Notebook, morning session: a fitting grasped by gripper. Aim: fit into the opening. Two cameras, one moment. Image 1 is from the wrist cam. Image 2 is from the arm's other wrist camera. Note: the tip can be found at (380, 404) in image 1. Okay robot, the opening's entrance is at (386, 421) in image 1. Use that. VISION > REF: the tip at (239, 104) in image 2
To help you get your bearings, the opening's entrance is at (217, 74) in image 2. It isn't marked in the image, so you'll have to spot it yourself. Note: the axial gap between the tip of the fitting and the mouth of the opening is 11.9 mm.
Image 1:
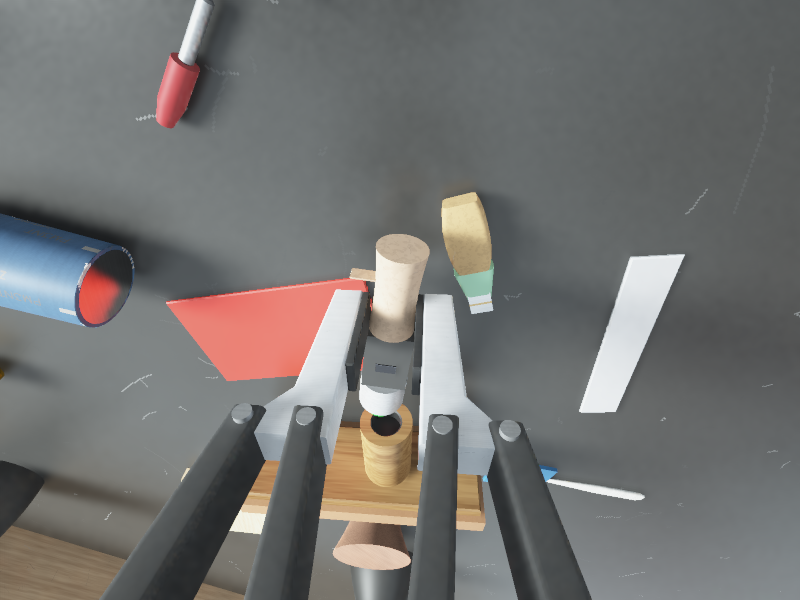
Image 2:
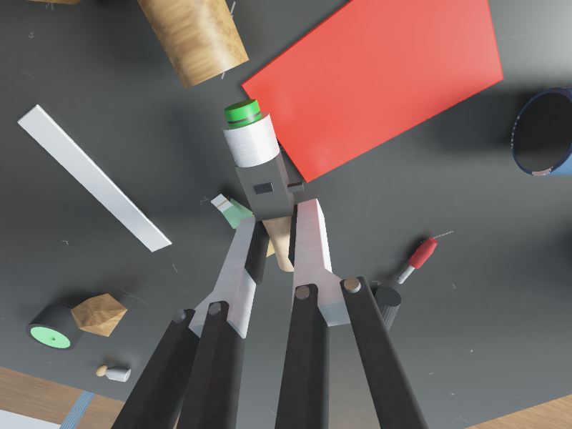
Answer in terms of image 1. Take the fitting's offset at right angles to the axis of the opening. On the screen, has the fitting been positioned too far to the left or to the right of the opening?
It has been positioned too far to the left.

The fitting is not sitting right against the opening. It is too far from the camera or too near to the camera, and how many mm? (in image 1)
Too far from the camera, by 1.6 mm.

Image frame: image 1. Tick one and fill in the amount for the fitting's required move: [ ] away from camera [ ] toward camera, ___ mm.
Toward camera, 1.6 mm

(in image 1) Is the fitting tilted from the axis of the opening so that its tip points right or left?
Left

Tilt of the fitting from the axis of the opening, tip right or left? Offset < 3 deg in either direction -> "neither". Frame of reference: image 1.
Left

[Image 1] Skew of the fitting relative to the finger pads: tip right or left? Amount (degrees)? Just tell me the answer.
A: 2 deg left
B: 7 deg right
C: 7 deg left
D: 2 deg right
C

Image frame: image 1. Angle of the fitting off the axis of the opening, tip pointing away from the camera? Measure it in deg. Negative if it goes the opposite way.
+1
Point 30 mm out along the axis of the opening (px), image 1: (384, 381)
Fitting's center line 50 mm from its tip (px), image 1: (391, 323)
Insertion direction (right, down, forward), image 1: [0.00, 0.76, 0.65]
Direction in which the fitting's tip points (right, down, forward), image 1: [-0.12, 0.76, 0.64]
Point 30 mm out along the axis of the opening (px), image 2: (253, 151)
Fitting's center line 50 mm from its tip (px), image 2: (276, 212)
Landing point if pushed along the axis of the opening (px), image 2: (224, 71)
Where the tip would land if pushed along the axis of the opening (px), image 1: (380, 418)

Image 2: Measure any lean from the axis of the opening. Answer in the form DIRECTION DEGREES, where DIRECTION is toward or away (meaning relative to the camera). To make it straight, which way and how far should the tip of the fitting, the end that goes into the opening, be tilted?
away 2

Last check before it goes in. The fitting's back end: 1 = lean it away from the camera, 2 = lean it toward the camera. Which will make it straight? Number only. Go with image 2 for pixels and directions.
2

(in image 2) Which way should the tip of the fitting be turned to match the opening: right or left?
Left

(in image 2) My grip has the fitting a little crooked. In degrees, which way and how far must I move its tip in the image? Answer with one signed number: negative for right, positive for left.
6°
